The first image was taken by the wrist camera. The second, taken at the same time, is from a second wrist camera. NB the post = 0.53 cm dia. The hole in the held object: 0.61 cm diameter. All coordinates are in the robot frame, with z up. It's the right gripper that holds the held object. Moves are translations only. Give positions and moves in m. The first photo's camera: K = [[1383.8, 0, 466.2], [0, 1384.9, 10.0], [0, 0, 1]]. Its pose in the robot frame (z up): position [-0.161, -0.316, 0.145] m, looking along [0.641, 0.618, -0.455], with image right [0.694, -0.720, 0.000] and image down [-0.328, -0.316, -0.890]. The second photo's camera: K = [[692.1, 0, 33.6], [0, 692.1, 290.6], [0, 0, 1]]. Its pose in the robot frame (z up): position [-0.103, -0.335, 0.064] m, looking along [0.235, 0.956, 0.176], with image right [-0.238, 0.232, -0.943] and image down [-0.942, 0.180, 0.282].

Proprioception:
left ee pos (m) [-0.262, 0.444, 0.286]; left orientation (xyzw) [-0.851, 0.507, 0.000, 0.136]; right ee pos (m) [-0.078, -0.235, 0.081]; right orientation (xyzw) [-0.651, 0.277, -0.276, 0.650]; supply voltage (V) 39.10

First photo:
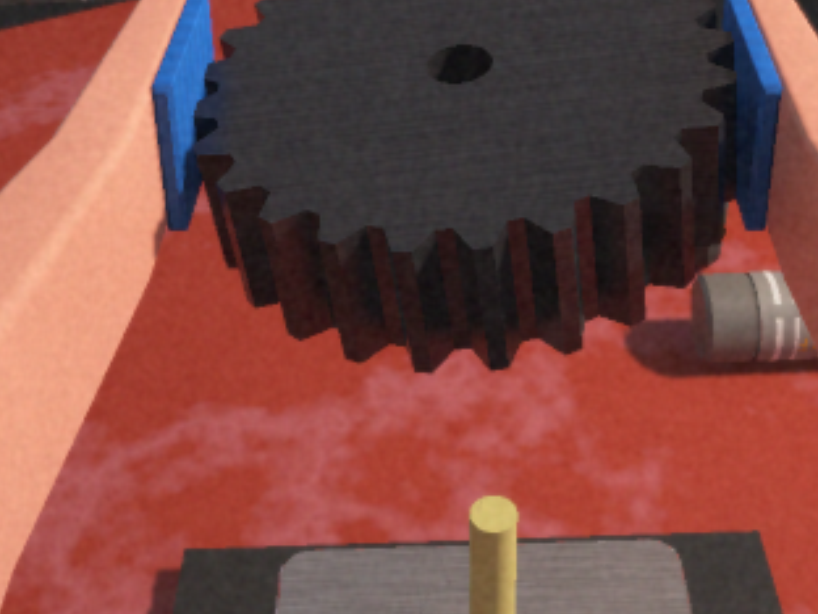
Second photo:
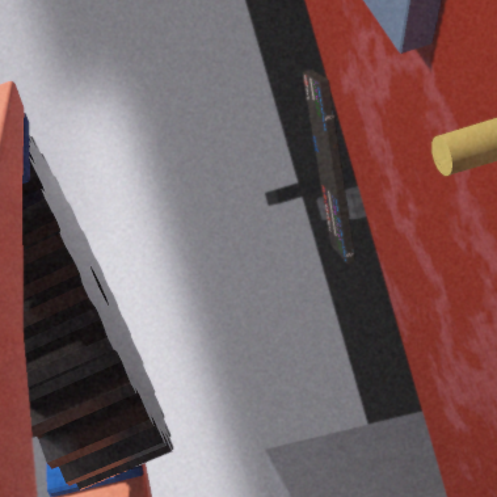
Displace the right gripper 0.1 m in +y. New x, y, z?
[-0.078, -0.135, 0.081]
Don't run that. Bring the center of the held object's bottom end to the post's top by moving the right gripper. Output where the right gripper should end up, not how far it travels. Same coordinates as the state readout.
[-0.074, -0.234, 0.034]
